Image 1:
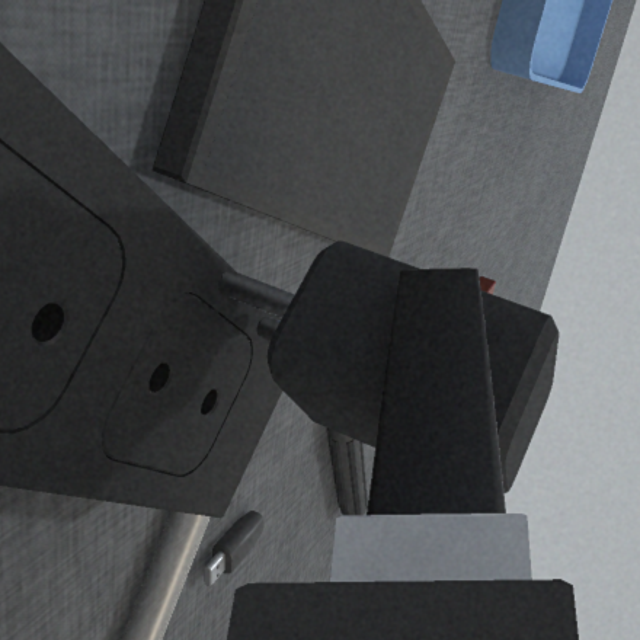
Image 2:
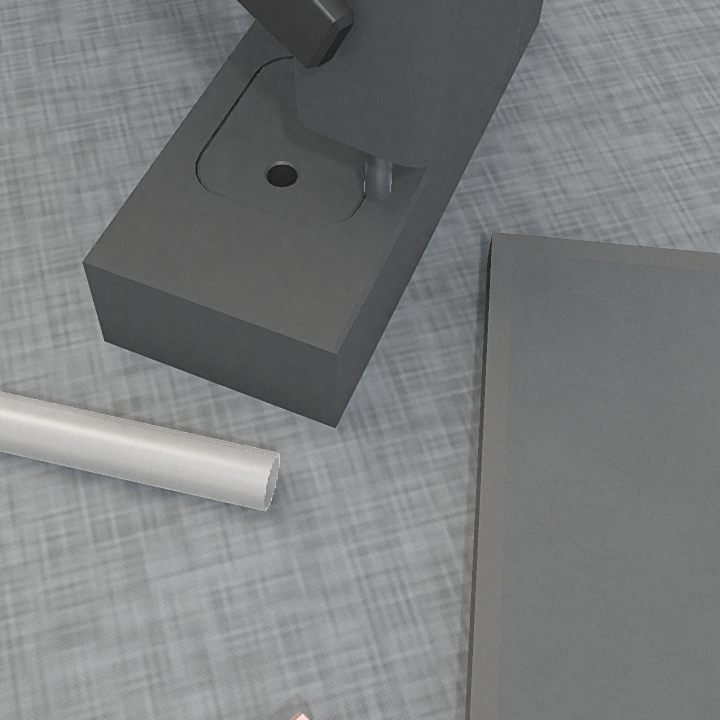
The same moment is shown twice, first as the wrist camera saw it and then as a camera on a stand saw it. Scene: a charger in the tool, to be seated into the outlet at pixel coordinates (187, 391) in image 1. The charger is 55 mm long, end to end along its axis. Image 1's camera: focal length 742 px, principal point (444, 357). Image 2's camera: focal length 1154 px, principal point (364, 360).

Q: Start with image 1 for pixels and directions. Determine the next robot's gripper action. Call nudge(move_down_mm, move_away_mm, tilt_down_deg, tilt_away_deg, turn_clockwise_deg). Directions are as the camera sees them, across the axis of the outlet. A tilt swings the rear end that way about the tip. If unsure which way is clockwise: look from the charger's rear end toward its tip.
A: nudge(17.8, -1.6, -1, 1, -5)
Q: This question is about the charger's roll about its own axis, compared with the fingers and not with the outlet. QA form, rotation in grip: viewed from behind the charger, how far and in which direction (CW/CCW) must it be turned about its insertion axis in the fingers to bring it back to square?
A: 17° CW
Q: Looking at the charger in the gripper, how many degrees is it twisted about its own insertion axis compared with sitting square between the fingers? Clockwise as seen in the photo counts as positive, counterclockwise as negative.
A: -17°
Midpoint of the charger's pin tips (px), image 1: (244, 305)
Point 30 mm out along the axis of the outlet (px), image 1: (339, 454)
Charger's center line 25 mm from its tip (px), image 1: (368, 353)
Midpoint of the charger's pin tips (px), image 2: (403, 156)
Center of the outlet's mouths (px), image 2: (305, 136)
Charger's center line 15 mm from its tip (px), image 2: (407, 88)
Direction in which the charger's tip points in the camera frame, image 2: [-0.02, 0.57, 0.82]
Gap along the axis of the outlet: 3 mm
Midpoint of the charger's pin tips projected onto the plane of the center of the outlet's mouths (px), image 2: (402, 166)
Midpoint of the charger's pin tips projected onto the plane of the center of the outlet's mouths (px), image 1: (232, 300)
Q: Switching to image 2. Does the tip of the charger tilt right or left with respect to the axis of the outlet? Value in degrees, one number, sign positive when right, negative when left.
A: 0
